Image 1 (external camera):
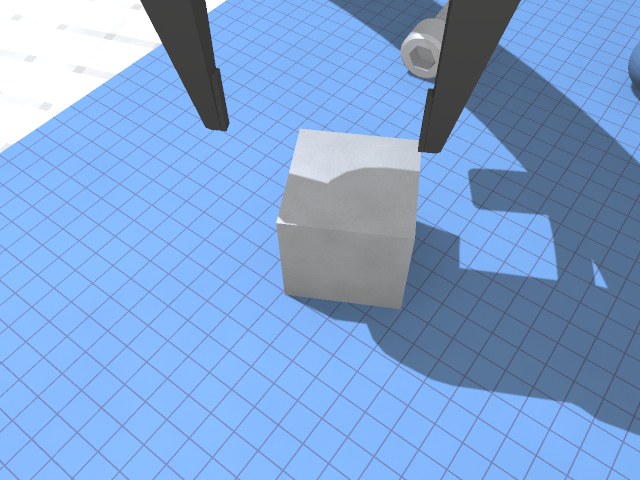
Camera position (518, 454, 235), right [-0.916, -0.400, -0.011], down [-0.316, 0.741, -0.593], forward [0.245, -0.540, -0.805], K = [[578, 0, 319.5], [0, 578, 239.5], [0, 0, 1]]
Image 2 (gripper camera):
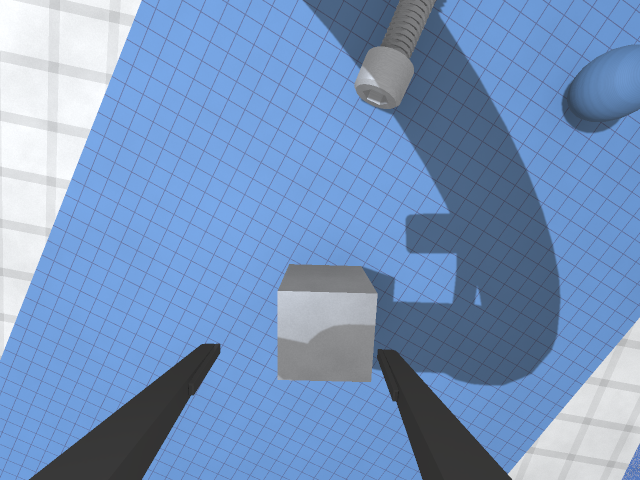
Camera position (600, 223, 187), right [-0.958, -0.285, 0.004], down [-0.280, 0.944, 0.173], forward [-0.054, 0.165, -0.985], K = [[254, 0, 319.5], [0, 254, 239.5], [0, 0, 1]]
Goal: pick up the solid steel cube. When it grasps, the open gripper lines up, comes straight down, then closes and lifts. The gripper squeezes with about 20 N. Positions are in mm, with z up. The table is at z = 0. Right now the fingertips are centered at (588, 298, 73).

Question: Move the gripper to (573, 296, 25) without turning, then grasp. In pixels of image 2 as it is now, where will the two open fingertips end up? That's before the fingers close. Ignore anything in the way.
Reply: (269, 308) and (382, 312)

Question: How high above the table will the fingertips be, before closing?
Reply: 25 mm

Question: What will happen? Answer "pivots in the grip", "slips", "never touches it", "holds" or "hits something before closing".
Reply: holds

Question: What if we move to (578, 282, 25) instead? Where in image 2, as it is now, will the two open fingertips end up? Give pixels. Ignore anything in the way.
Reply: (267, 288) and (382, 292)

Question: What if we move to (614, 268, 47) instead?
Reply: (205, 262) and (340, 267)

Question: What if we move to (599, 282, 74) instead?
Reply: (203, 312) and (365, 318)

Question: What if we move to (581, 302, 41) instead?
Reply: (248, 325) and (373, 329)

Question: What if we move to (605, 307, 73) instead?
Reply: (182, 354) and (338, 359)

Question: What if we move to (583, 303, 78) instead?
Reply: (224, 365) and (385, 370)

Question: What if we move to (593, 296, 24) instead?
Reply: (240, 300) and (353, 304)
